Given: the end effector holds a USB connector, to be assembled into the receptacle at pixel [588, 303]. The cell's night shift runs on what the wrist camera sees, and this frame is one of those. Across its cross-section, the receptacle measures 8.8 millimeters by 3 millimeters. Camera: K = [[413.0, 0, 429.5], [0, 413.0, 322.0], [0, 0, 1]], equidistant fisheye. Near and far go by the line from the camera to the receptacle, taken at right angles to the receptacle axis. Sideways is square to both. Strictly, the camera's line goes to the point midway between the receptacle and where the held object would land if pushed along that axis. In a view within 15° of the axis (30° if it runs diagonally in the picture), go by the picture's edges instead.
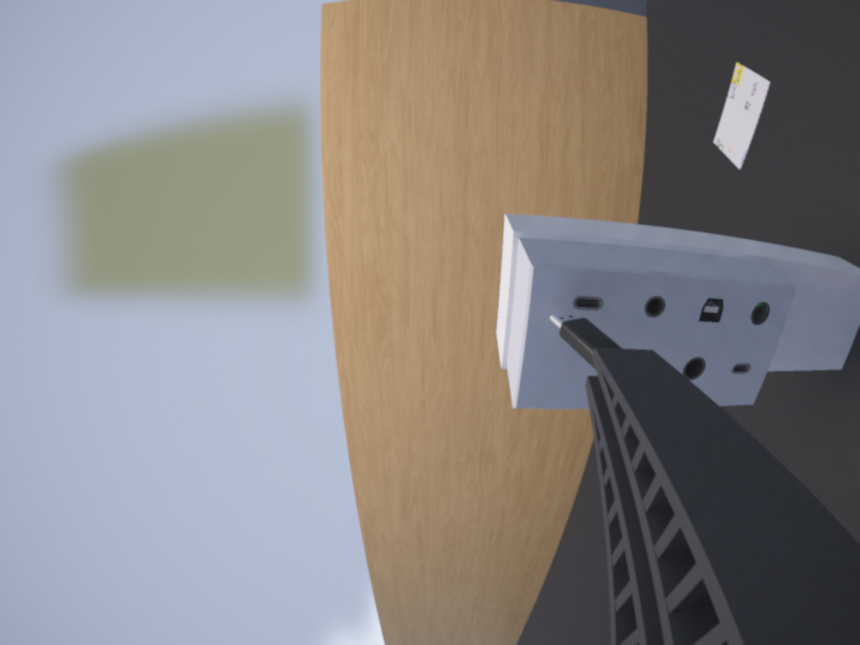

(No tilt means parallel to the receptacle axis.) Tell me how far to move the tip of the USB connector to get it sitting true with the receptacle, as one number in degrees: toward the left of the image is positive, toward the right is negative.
-17°

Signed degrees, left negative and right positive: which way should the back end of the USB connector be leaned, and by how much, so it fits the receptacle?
-17°

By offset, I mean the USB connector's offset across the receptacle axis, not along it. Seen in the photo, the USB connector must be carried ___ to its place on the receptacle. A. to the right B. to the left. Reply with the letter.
A

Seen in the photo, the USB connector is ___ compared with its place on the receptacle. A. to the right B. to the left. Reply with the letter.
B

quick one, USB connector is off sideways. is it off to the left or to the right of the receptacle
to the left

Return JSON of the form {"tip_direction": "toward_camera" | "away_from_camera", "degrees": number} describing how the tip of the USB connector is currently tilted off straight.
{"tip_direction": "toward_camera", "degrees": 17}

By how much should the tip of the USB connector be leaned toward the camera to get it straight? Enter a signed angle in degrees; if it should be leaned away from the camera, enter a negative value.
-17°

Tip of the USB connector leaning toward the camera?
Yes
